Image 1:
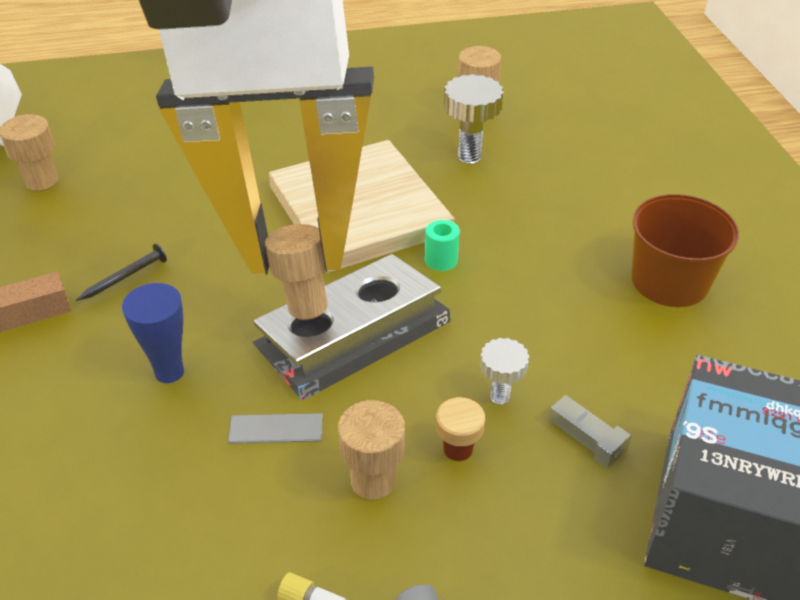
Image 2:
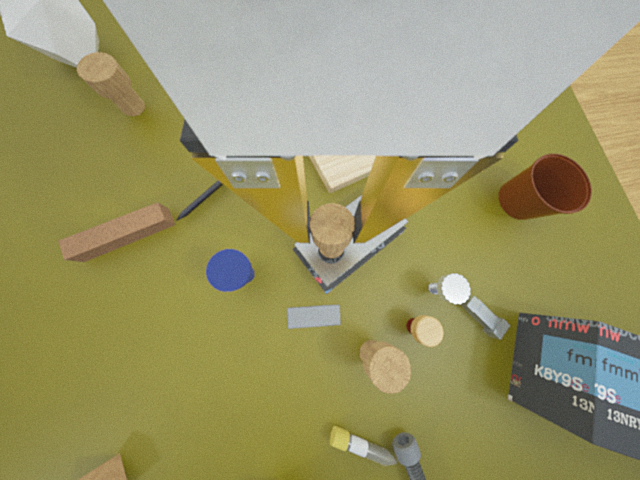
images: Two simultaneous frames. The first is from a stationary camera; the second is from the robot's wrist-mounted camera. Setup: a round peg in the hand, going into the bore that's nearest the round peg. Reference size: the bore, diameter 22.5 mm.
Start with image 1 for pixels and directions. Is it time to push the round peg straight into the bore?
Not yet. Swing the round peg's rear end 3° to the near side, pivoting on its tip. Then slide it straight in.
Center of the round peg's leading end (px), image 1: [308, 310]
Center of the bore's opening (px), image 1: [310, 322]
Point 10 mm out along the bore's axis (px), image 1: [307, 307]
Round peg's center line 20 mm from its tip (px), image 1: [302, 278]
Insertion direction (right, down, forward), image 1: [0.10, 0.81, 0.59]
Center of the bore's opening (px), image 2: [331, 249]
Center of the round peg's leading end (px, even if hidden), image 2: [331, 246]
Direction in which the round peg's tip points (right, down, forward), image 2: [0.04, 0.37, 0.93]
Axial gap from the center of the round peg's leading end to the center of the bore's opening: 8 mm
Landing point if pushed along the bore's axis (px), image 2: [331, 249]
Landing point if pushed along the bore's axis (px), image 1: [311, 322]
